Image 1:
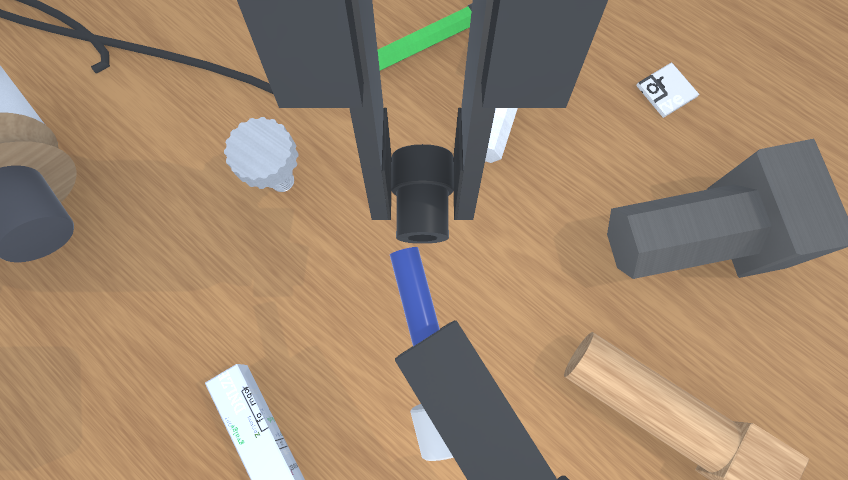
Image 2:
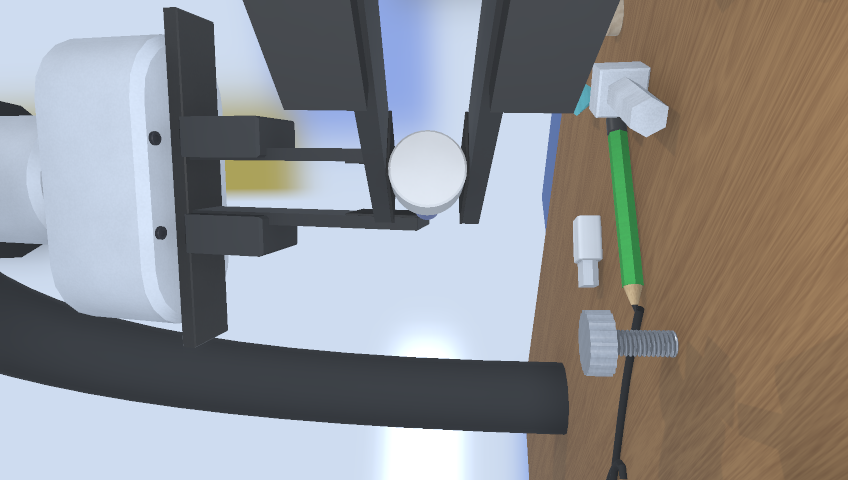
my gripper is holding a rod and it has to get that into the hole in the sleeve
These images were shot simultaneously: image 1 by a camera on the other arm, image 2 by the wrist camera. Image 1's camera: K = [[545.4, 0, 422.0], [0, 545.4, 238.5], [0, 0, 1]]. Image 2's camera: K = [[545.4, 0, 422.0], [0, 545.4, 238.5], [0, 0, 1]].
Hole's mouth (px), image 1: [422, 238]
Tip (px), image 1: [403, 251]
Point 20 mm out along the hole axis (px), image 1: [422, 311]
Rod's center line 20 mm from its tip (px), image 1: [422, 321]
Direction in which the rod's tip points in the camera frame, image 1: [-0.26, -0.95, 0.17]
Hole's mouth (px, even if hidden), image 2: [420, 191]
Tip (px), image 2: [427, 207]
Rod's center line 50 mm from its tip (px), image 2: [427, 171]
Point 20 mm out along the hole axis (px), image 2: [416, 195]
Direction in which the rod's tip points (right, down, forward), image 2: [0.01, 0.11, 0.99]
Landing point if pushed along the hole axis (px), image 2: [427, 206]
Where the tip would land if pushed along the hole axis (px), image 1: [404, 240]
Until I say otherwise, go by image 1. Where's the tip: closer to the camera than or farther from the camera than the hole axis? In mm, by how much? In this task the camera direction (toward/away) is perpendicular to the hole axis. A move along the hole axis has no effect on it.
Farther, 2.5 mm
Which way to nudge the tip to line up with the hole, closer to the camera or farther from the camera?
Closer
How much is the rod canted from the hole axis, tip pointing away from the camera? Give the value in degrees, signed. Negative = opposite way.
-2
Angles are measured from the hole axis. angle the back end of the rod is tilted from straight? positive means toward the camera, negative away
-2°
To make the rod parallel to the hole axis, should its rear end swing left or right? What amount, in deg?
Left, 15°
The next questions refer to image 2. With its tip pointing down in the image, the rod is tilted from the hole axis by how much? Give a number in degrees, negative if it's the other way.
+15
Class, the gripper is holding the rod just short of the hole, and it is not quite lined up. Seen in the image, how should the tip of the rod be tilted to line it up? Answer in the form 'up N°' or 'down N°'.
up 15°
